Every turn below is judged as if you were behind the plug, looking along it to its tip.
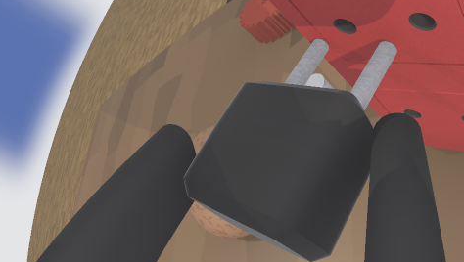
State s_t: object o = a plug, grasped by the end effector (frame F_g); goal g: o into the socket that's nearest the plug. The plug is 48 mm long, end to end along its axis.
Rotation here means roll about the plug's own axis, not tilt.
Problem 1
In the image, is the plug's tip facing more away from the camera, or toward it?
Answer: away

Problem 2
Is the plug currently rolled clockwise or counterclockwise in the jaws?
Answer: counterclockwise
